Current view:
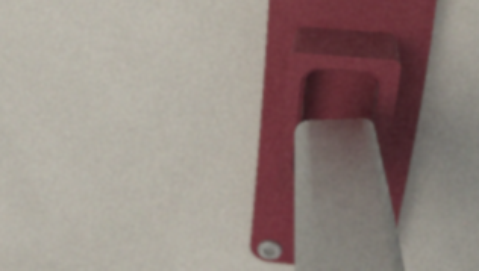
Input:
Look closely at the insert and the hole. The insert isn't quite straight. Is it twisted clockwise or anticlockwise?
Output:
anticlockwise

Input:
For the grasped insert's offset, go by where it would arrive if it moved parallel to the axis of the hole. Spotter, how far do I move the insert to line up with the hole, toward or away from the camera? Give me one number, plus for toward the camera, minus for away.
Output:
+2 mm

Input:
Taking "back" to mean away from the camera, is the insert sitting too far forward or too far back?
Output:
too far back

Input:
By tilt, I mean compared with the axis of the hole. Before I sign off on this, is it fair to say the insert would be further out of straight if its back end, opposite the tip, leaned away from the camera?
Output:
Yes

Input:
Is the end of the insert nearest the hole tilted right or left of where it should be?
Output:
left

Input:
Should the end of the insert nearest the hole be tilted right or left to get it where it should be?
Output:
right

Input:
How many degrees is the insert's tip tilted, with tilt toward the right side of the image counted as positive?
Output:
-6°
